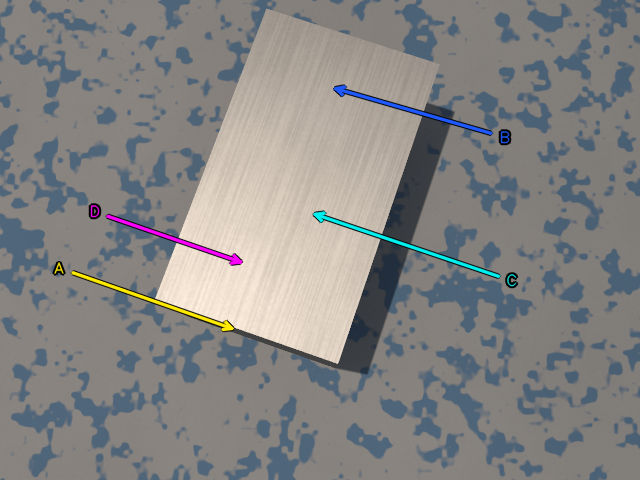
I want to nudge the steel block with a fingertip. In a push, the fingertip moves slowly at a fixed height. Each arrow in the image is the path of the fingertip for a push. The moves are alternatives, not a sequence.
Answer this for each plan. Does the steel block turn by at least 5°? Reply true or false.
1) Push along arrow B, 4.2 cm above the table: true
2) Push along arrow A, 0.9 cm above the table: true
